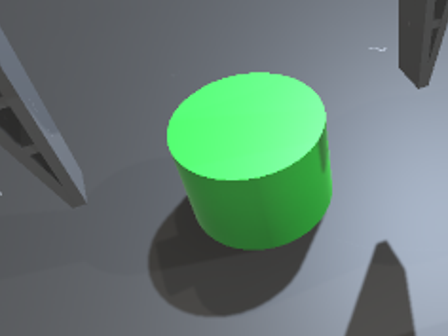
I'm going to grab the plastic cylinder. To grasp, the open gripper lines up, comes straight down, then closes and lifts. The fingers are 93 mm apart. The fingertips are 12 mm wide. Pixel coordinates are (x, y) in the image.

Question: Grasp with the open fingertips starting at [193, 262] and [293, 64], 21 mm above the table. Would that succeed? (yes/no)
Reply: yes
